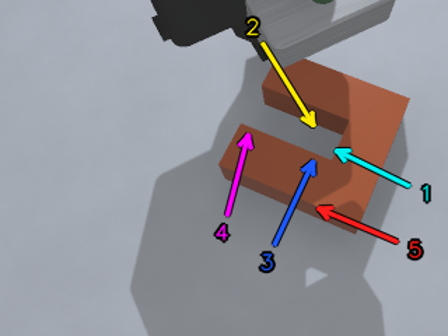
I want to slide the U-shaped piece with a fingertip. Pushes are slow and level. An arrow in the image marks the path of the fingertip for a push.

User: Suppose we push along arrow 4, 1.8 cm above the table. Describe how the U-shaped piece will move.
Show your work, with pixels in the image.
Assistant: The push goes from [227, 214] to [248, 135].
In the image, it goes mostly up.
The center of mass is at [323, 141].
The push's line passes left of the center of mass.
Pushing up, left of the center of mass, turns it clockwise.
Answer: It slides, and turns clockwise by about 30° (seen from above).
